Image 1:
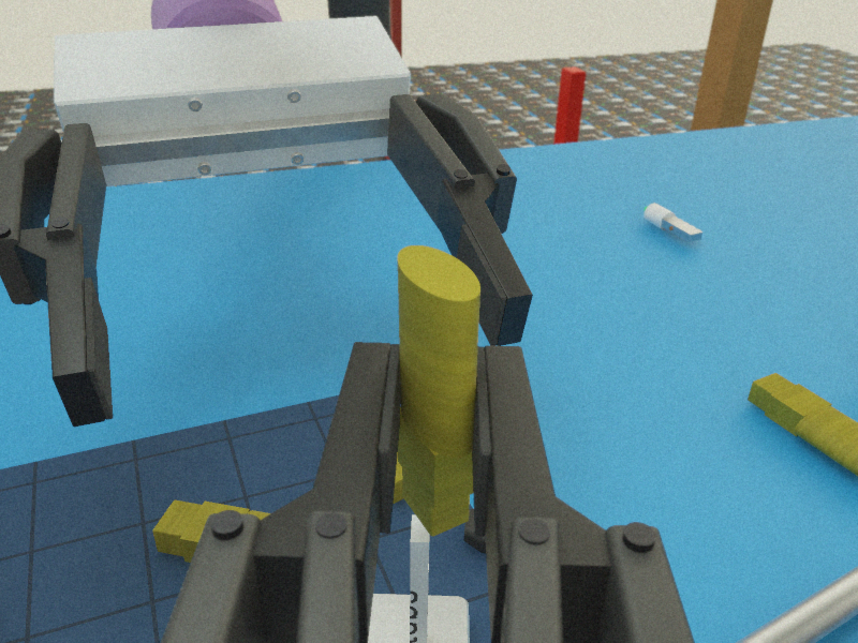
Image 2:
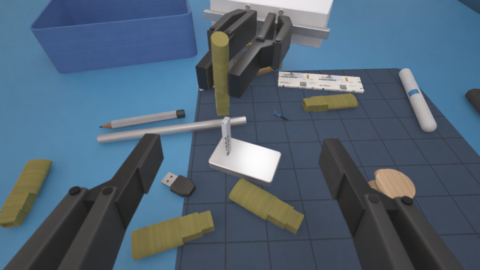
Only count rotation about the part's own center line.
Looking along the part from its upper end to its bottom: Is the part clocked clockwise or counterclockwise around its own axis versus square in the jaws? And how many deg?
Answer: 31° counterclockwise

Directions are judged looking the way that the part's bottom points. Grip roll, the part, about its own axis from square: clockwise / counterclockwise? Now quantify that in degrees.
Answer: 31° counterclockwise

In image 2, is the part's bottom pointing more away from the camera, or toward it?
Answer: Away

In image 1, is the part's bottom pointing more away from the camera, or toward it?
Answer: Away

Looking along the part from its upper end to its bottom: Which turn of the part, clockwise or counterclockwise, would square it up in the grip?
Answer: Clockwise
